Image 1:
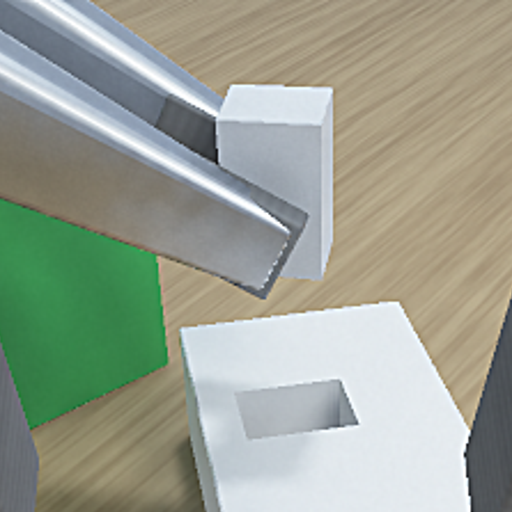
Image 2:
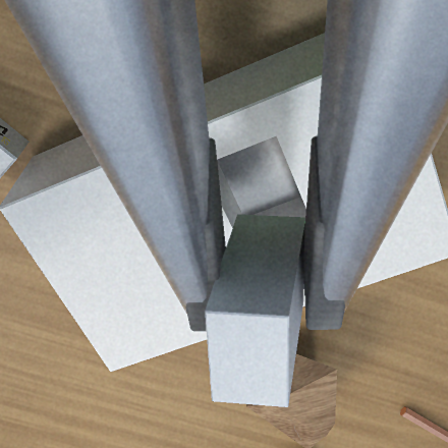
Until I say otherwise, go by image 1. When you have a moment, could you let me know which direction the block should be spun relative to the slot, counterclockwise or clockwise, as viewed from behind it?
Counterclockwise
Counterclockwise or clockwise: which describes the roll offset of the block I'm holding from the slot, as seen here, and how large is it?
Clockwise, 21°.
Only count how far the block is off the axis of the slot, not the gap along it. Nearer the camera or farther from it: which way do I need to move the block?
Nearer the camera.
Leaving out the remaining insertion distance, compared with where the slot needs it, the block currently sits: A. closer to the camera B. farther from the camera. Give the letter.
B
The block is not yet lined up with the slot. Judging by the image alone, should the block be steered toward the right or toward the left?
Toward the right
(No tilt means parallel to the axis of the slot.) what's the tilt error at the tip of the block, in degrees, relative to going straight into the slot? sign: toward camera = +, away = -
-8°
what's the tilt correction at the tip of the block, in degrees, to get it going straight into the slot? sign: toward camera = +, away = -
+8°
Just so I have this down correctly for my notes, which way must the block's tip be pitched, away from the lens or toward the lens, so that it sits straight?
Toward
